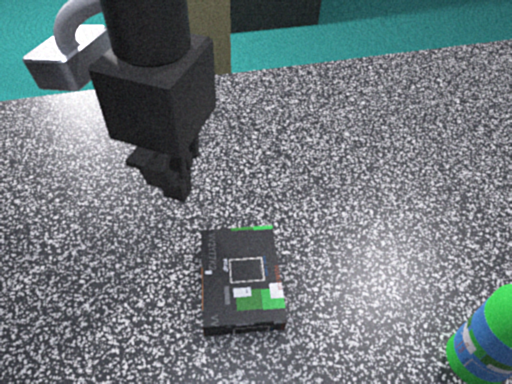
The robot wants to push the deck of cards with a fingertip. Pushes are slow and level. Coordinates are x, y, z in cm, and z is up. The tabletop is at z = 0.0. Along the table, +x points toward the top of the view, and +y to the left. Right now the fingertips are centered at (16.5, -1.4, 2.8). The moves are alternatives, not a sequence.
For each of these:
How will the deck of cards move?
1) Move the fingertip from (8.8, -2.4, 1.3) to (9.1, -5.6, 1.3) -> It slides along with almost no turn.
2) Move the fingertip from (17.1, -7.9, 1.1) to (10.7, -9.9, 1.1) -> It slides, and turns clockwise by about 35° (seen from above).
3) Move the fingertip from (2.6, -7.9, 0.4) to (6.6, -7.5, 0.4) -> It slides along with almost no turn.
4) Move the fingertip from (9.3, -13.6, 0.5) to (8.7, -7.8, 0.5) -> It slides, and turns clockwise by about 25° (seen from above).
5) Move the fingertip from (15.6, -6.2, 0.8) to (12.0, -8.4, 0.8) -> It slides, and turns clockwise by about 20° (seen from above).
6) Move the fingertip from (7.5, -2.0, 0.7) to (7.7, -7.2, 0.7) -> It slides, and turns counterclockwise by about 30° (seen from above).
